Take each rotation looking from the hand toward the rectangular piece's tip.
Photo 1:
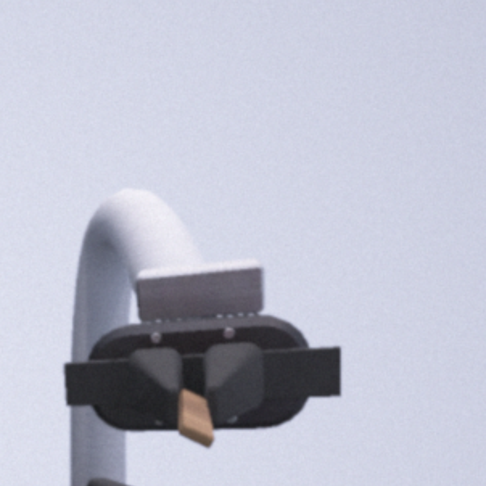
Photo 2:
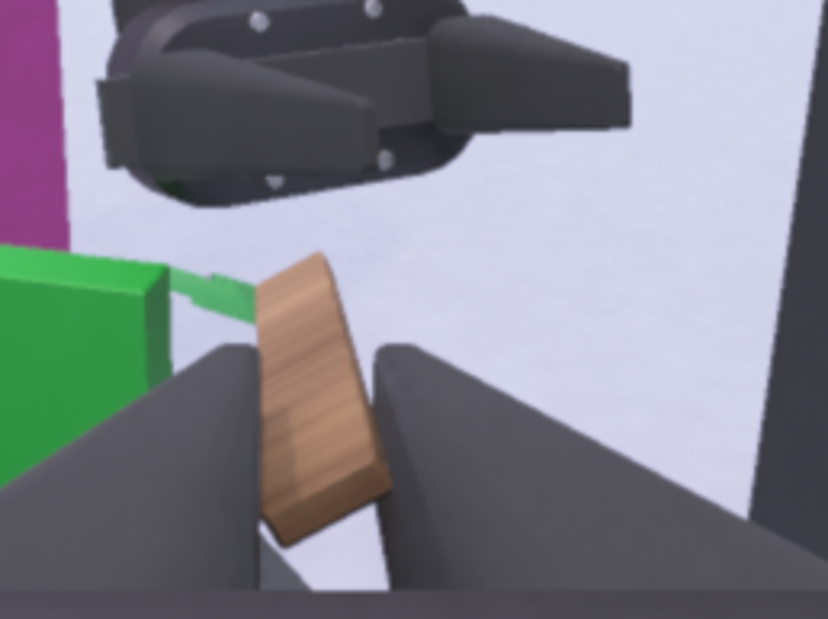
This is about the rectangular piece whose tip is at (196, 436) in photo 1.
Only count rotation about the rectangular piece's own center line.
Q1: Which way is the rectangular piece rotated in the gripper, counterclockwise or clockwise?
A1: Counterclockwise

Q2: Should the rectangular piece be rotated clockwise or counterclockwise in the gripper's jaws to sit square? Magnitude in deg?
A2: Clockwise, 29°

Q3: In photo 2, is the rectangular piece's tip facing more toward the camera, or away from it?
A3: Away
